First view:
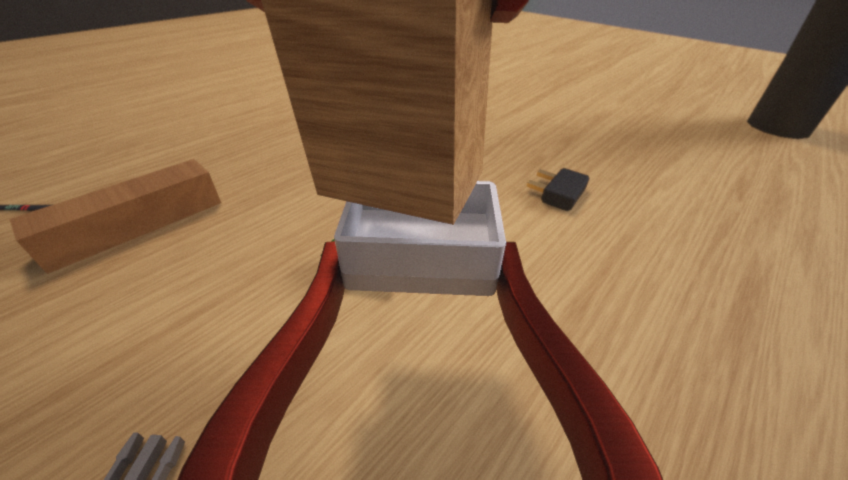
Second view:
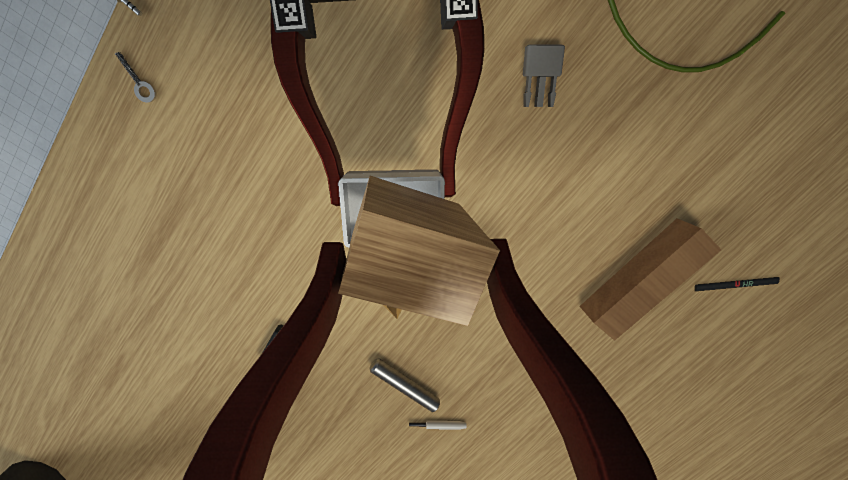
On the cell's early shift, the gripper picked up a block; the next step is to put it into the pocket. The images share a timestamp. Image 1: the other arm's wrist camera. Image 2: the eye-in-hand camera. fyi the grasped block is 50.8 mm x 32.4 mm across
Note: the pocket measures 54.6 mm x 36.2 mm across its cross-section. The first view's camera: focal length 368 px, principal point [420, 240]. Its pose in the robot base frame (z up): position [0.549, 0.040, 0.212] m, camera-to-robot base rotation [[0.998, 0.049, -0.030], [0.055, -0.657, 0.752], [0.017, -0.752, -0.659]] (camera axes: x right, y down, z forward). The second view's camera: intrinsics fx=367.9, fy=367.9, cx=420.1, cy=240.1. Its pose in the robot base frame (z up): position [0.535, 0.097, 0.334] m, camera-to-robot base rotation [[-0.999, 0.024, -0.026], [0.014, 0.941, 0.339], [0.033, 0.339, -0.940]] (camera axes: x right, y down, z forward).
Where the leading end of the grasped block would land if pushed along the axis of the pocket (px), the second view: [406, 212]

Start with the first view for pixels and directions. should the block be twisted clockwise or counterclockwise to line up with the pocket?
counterclockwise

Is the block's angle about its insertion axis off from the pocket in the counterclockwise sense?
No.

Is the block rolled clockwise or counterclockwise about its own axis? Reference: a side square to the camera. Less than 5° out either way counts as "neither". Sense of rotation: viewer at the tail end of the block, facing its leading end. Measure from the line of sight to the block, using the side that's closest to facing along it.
Clockwise
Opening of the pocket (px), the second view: [393, 213]
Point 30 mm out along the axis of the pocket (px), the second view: [391, 229]
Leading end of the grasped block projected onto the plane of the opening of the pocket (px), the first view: [402, 207]
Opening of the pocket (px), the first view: [421, 207]

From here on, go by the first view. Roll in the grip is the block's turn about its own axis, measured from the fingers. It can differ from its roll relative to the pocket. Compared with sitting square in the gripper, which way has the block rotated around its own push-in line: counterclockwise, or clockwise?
It has rotated clockwise, by 19.6 degrees.

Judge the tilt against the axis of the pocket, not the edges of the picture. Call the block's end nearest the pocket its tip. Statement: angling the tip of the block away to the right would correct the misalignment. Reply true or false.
false

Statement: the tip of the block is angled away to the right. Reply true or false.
true
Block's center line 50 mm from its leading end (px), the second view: [413, 249]
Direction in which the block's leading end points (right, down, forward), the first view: [0.05, 0.74, 0.67]
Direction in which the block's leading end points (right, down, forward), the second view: [-0.10, -0.32, 0.94]
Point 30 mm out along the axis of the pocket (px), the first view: [422, 132]
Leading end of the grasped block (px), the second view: [406, 217]
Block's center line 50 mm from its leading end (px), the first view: [385, 27]
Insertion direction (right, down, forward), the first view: [0.00, 0.75, 0.66]
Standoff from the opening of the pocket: 10.4 mm
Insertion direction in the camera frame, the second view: [-0.05, -0.34, 0.94]

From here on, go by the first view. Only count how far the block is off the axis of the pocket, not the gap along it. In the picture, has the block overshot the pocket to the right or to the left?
It has overshot to the left.

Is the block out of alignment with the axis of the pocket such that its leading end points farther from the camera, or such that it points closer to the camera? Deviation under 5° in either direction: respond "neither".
neither
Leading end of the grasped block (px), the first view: [401, 183]
